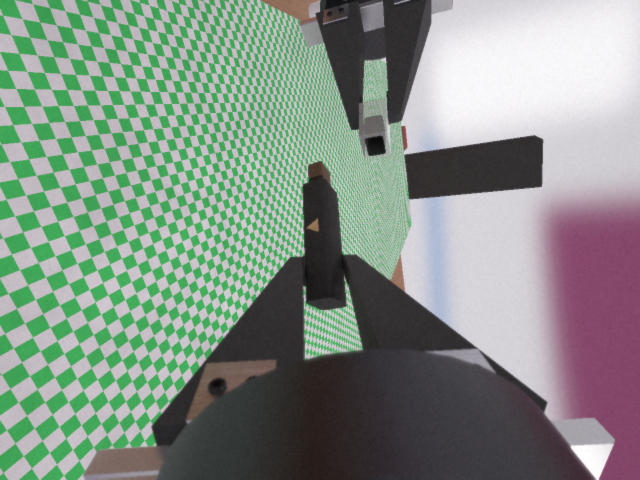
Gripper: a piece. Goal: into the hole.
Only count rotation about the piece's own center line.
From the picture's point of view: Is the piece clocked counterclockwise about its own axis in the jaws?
Yes
